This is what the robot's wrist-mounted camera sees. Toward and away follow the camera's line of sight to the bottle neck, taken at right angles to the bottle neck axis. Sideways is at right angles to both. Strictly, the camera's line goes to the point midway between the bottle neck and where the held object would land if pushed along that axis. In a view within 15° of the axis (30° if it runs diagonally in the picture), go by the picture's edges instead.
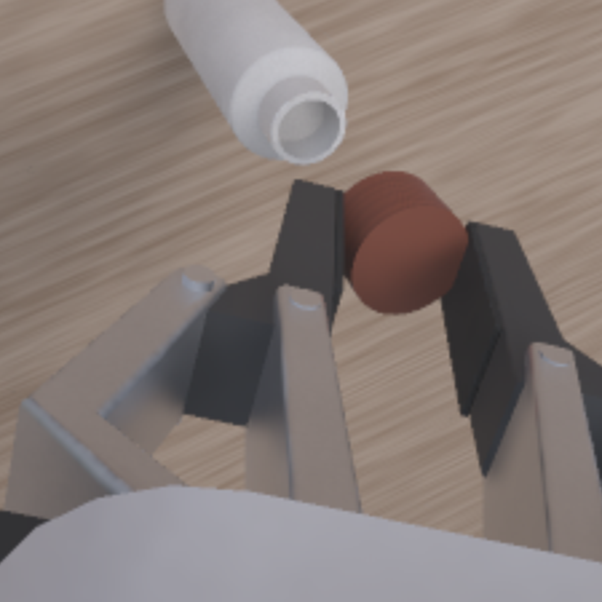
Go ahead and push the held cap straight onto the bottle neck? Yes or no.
Yes. It's lined up and straight, so push it straight on.

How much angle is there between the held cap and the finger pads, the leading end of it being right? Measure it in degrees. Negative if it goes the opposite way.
-22

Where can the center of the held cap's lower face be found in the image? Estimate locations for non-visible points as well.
[381, 223]

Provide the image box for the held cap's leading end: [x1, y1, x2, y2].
[325, 170, 435, 274]

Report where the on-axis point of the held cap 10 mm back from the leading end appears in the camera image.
[402, 250]

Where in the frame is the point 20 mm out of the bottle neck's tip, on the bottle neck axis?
[339, 168]

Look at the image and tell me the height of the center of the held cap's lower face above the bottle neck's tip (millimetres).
44 mm

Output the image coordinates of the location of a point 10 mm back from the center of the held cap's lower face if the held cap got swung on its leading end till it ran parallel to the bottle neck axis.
[402, 250]

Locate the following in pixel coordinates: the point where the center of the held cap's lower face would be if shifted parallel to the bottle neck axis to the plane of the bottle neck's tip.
[309, 129]

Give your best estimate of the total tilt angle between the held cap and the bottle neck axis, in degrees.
0 deg
